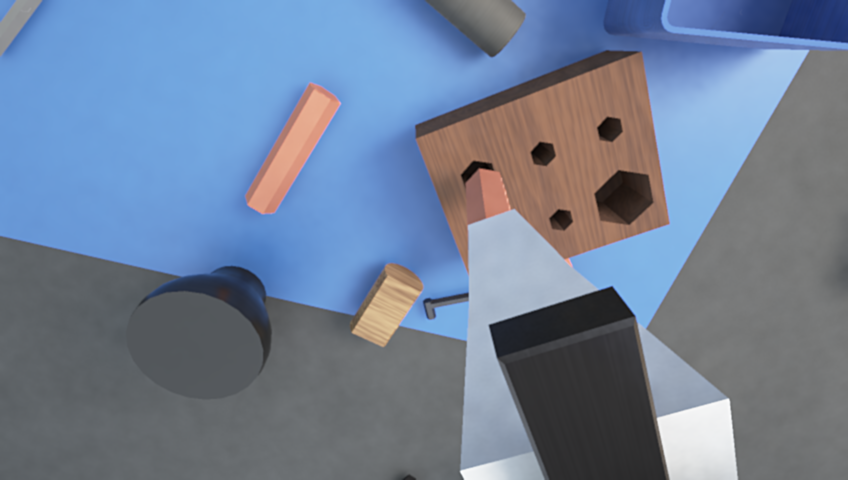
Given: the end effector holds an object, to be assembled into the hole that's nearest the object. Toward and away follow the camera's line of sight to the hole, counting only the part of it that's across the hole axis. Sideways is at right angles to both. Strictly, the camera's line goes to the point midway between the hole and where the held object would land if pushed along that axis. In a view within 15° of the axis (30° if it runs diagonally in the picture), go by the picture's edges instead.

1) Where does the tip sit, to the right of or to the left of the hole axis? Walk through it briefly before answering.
Tip at (485,186), hole at (479,177)
Gap along the axis ≈ 17.2 mm
Pushed straight in, it lands at (480,177)
Its miss has a component of 1.6 px to the right
Scale that way ≈ 1.76 px/mm
Offset = 1.6 / 1.76 = 0.9 mm
Answer: right

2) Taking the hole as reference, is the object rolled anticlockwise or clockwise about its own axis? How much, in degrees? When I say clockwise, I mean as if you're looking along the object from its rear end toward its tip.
0°

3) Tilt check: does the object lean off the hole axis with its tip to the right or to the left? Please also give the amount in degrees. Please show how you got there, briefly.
Tip at (485,186)
30 mm back along its center line: (488,207)
If it were straight, that would be at (495,205)
The difference has a component of 6.4 px to the left
At about 2.12 px/mm, that's 6.4 / 2.12 = 3.0 mm
Its rear end leans asin(3.0 / 30) = 6° that way, so its tip points to the right
Answer: 6° right

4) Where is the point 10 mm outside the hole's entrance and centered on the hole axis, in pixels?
(481,182)

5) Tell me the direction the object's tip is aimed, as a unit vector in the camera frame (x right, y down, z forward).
[0.08, -0.42, 0.90]
